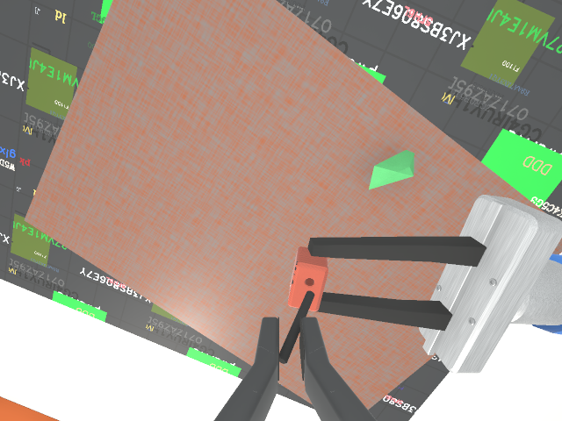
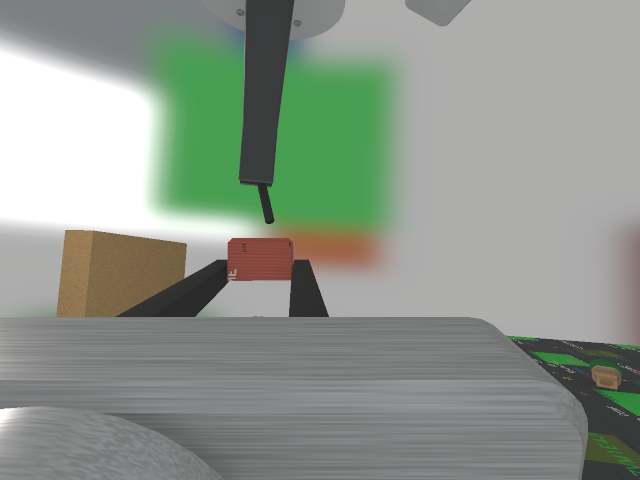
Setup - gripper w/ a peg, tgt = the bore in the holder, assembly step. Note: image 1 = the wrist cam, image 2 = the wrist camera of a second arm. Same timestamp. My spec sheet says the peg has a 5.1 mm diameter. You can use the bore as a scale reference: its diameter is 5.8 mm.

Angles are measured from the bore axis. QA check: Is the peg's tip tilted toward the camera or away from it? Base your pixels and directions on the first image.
The tip is tilted 11.1° toward the camera.

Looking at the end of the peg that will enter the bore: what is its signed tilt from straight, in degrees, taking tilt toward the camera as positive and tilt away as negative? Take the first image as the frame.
11.1°

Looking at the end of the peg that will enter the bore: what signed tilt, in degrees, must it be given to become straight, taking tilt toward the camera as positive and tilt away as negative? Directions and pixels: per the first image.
-11.1°

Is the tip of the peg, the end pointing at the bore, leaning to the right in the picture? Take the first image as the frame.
Yes

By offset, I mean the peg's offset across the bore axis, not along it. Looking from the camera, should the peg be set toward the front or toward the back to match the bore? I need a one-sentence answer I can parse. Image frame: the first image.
It should be set toward the front.

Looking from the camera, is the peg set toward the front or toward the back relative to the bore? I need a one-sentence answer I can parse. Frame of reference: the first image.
It is set toward the back.
